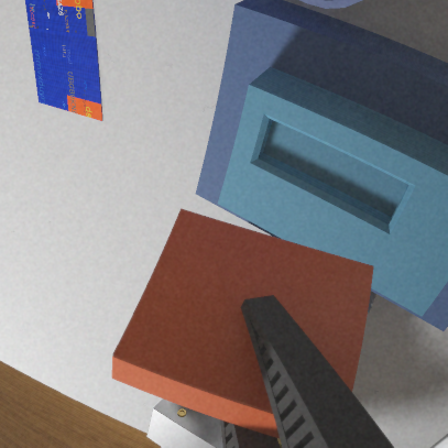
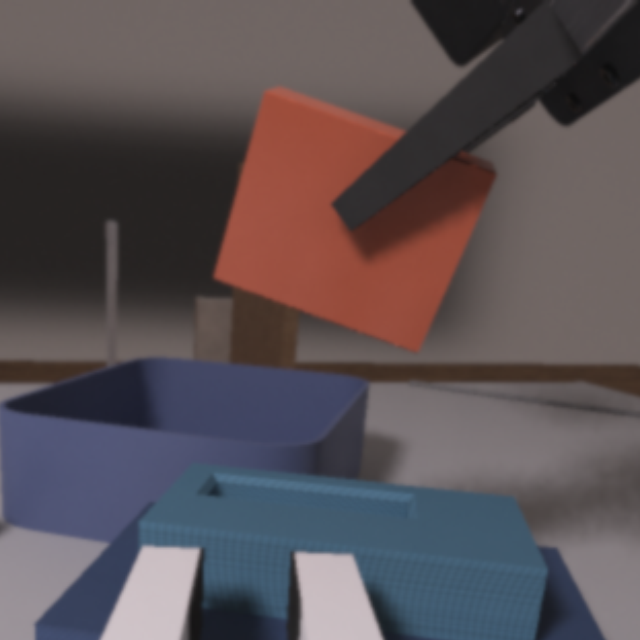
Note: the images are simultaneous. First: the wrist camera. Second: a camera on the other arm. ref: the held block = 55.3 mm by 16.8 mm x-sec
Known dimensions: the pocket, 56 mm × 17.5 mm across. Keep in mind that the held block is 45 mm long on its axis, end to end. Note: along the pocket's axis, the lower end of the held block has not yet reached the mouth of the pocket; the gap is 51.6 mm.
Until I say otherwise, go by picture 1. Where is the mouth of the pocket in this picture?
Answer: (329, 173)
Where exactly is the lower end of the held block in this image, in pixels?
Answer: (271, 254)
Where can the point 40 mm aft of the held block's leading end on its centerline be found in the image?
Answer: (227, 389)
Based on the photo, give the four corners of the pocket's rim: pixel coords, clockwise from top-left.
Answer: (267, 120), (408, 187), (387, 227), (255, 160)
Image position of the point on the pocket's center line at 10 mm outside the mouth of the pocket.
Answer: (321, 187)
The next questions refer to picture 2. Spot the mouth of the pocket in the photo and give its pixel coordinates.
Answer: (308, 494)
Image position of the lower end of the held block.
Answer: (319, 306)
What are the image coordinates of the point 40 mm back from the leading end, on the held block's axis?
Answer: (375, 149)
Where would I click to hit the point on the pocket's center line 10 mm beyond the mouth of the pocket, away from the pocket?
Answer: (310, 460)
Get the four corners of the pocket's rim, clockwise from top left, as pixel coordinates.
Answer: (217, 475), (408, 495), (409, 515), (204, 492)
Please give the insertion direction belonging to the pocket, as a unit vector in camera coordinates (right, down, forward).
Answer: [-0.05, 0.95, 0.32]
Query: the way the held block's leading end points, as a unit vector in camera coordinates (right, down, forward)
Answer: [-0.28, 0.79, 0.54]
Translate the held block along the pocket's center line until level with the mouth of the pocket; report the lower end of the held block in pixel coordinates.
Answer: (303, 492)
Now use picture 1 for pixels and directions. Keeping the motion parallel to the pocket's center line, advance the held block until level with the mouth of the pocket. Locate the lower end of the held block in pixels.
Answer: (327, 169)
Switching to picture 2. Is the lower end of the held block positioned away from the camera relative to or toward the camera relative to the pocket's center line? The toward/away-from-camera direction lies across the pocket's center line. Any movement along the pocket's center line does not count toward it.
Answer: Away
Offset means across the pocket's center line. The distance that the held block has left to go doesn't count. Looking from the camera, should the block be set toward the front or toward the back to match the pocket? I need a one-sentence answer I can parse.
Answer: It should be set toward the front.
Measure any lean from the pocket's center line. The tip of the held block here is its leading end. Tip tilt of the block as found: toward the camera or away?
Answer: As found, the tip is tilted 14° away from the camera.
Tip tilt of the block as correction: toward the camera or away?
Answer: As correction, the tip should be tilted 14° toward the camera.
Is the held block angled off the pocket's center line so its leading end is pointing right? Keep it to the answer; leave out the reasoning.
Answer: No
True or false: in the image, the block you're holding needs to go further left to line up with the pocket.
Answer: False
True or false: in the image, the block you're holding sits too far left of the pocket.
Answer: True
